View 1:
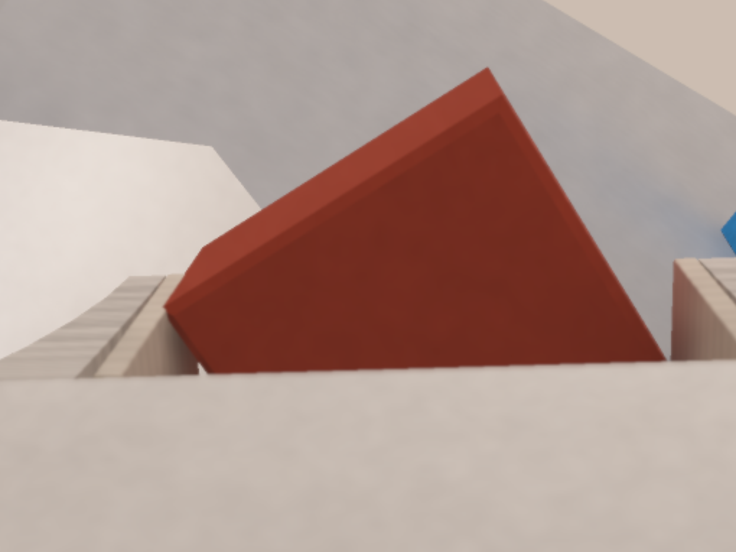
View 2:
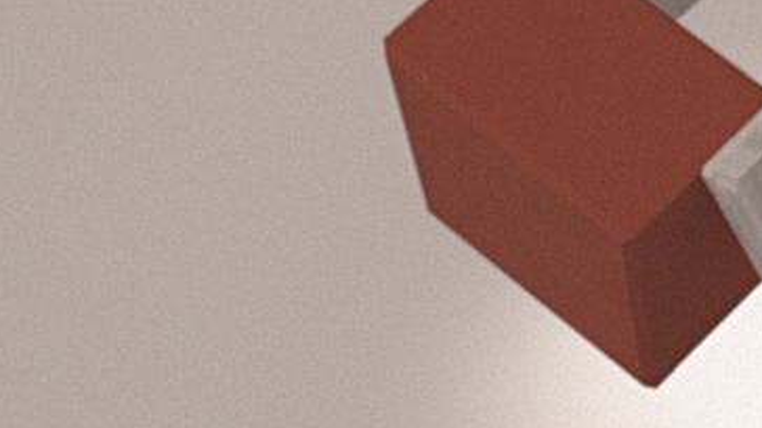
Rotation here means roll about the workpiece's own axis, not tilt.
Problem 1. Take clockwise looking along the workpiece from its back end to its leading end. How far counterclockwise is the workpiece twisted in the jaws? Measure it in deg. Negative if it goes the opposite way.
30
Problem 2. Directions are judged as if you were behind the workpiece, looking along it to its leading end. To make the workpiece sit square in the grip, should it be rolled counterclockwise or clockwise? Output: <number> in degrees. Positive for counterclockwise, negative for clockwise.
-30
